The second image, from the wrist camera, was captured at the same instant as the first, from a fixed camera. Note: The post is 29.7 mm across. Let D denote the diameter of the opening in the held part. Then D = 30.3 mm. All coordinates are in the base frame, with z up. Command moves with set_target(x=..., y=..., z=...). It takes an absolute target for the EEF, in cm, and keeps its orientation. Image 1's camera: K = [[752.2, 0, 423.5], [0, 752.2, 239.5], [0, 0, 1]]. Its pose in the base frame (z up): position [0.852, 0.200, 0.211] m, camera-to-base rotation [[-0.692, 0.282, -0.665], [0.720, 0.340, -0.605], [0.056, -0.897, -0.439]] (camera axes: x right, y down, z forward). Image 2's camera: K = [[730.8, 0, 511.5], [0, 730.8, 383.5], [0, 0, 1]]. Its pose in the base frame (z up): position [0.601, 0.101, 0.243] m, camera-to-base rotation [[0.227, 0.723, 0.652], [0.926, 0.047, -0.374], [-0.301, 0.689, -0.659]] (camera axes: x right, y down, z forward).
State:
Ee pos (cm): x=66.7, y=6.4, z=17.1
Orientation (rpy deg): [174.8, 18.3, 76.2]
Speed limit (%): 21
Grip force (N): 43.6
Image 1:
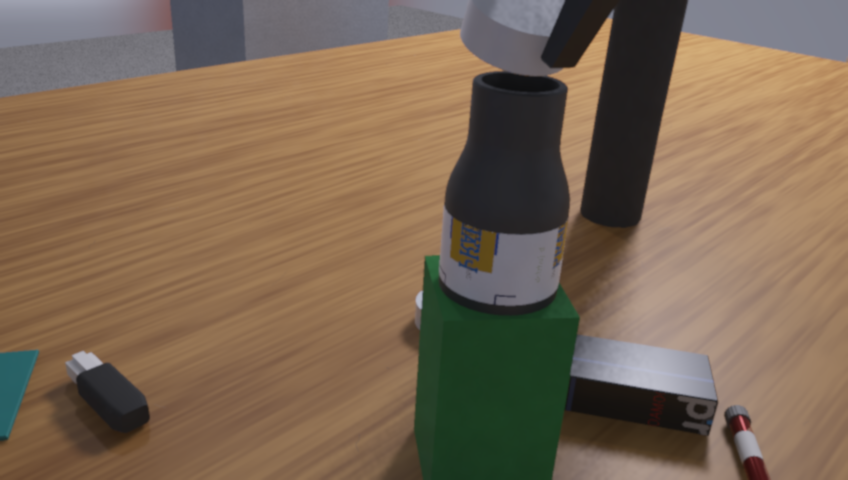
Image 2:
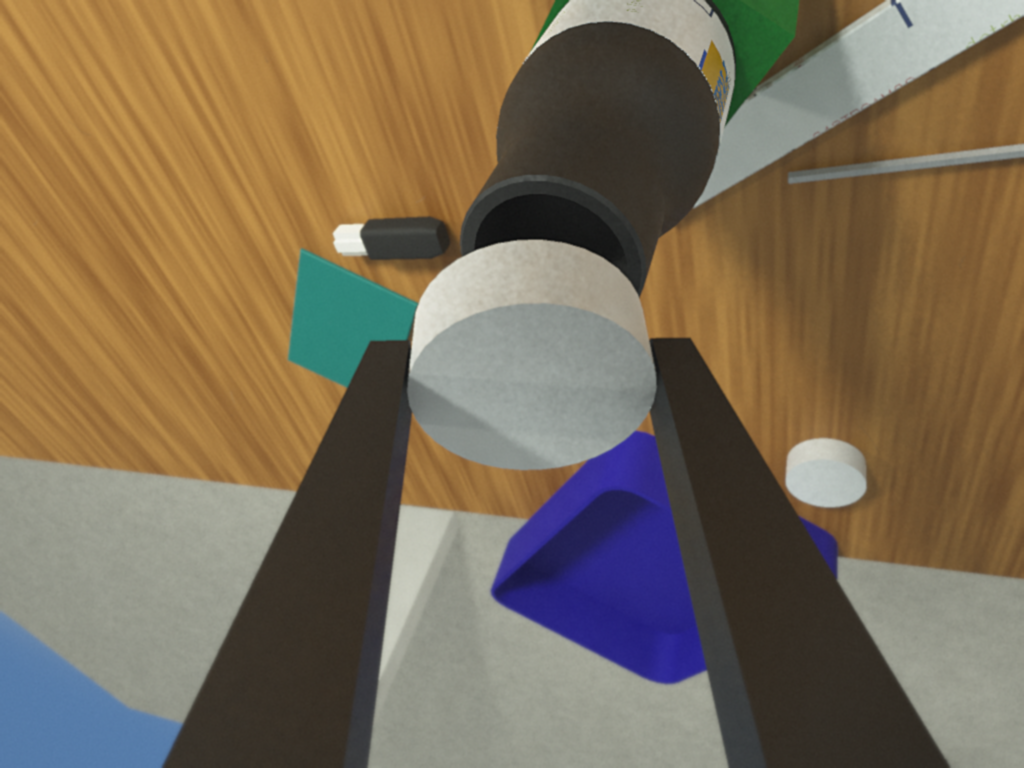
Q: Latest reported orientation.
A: [174.8, 18.3, 76.2]
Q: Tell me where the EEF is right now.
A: x=66.7, y=6.4, z=17.1
